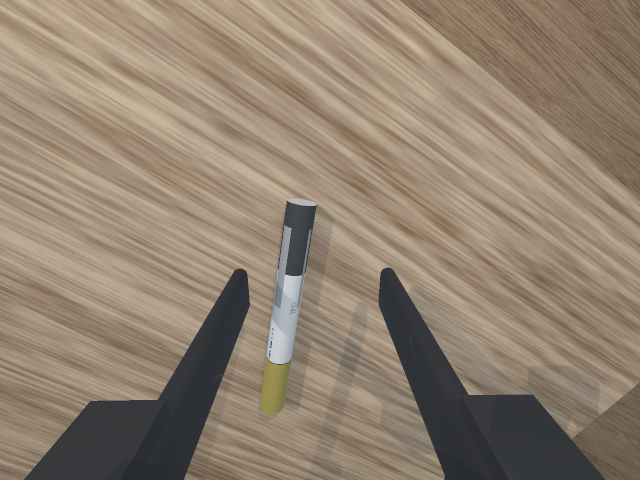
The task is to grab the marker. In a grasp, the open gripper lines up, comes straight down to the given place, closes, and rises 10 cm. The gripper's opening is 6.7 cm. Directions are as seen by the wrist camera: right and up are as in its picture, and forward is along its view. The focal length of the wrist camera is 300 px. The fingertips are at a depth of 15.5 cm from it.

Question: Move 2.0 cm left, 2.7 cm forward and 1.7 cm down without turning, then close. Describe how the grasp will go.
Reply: It's held firmly, and lifts cleanly.

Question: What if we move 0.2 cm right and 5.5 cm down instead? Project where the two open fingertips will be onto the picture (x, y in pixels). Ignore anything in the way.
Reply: [252, 396] and [382, 394]
